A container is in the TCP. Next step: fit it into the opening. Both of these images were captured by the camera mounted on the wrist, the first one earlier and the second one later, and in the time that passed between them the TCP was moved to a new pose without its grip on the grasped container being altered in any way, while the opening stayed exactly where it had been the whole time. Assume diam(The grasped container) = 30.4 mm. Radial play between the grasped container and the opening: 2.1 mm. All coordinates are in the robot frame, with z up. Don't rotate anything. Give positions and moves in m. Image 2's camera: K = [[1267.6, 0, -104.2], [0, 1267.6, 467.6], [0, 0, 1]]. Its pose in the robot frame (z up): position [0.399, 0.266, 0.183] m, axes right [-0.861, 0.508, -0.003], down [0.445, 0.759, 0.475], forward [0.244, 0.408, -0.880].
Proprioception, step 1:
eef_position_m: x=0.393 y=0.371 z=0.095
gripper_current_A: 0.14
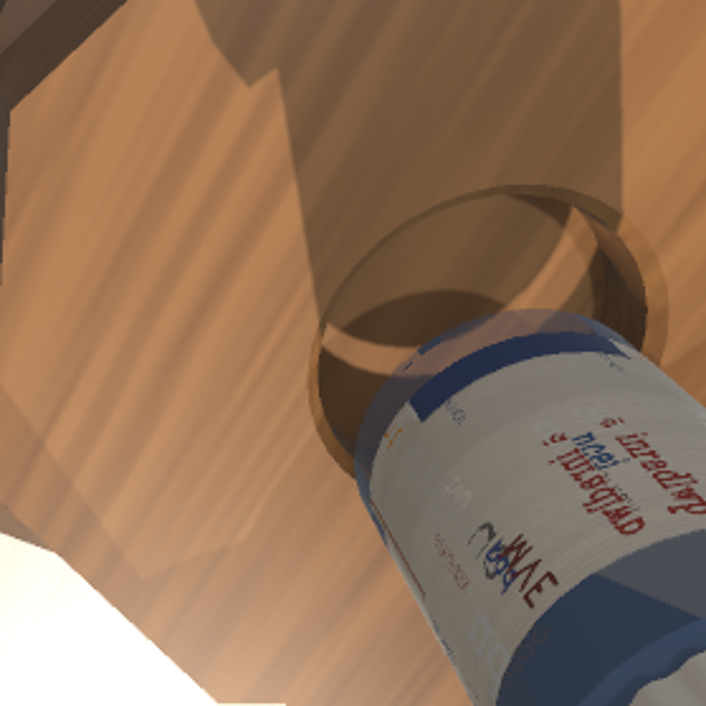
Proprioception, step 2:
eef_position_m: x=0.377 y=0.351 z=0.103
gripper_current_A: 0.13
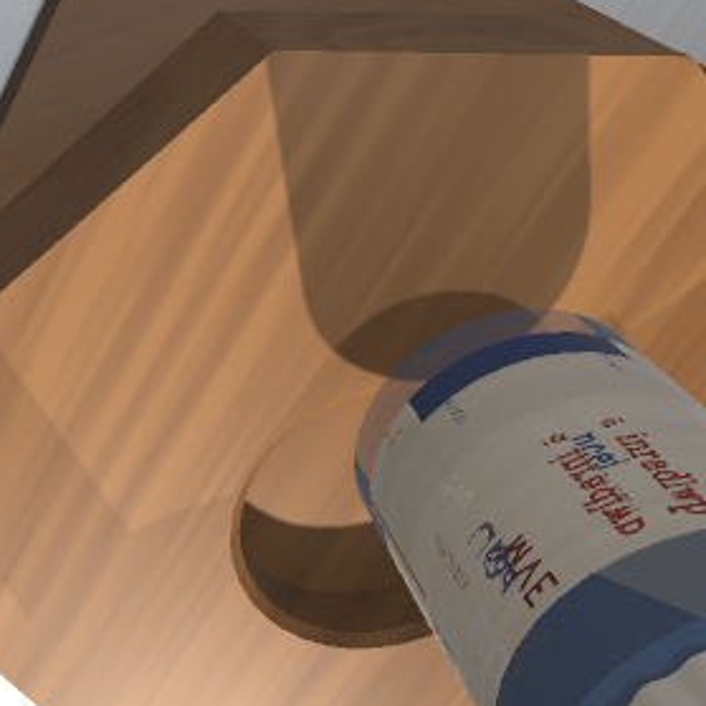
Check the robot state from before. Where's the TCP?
x=0.377 y=0.351 z=0.103

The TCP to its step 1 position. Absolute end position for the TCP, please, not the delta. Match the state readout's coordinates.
x=0.393 y=0.371 z=0.095
